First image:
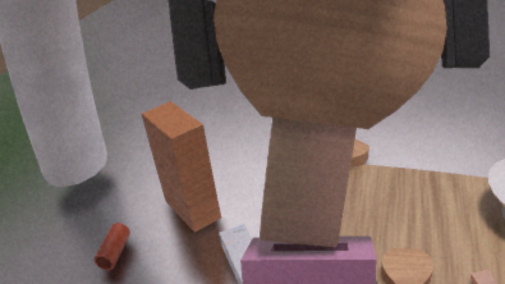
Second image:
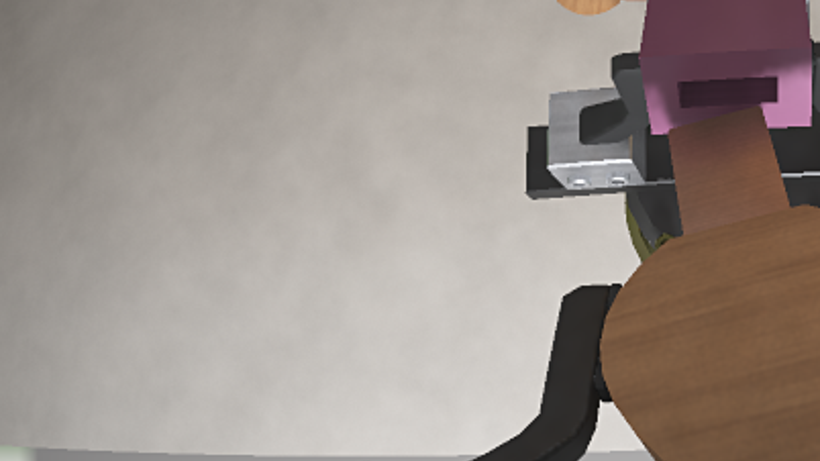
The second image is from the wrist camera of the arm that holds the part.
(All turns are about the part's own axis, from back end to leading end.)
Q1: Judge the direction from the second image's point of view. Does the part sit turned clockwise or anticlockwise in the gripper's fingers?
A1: Anticlockwise
